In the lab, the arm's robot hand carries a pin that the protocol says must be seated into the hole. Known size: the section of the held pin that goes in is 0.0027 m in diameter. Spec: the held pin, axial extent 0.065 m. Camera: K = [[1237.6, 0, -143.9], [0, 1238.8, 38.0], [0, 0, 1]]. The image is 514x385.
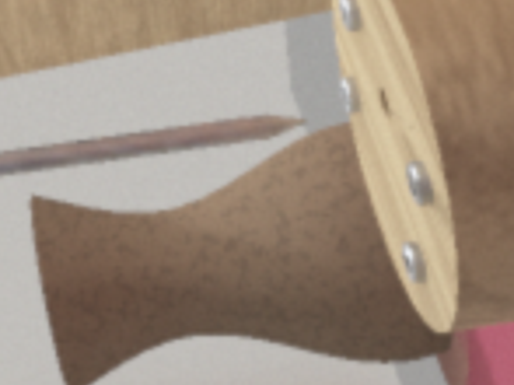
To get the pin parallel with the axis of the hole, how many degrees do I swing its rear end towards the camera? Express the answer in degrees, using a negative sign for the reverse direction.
-4
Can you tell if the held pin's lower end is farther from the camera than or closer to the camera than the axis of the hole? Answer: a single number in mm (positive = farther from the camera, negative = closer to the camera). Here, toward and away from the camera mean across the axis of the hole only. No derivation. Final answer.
-2.4
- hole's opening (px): (384, 105)
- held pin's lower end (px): (305, 121)
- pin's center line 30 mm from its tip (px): (31, 159)
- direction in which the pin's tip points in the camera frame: [0.98, -0.15, -0.13]
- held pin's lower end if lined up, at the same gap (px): (302, 120)
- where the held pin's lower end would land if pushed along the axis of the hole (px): (388, 105)
